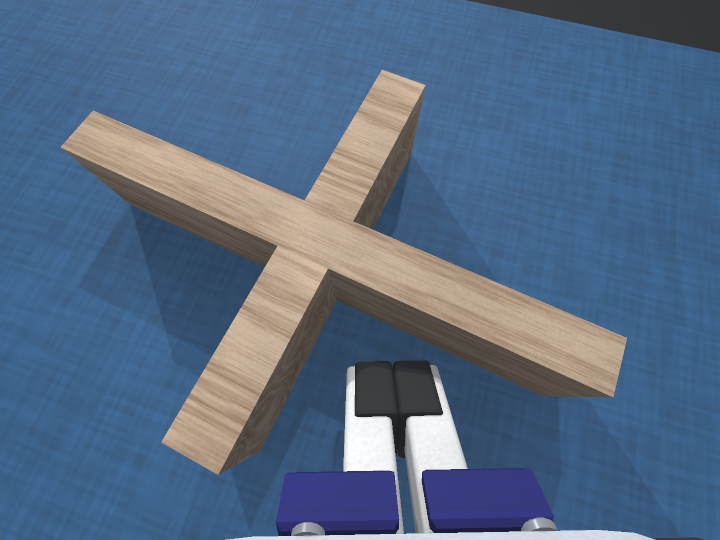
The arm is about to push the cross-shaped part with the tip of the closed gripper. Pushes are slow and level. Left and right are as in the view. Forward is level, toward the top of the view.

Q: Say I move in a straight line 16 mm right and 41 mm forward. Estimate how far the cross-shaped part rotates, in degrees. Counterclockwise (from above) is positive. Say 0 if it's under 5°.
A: 24

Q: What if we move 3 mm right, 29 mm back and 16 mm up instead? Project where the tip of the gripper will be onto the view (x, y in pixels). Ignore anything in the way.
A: [415, 518]
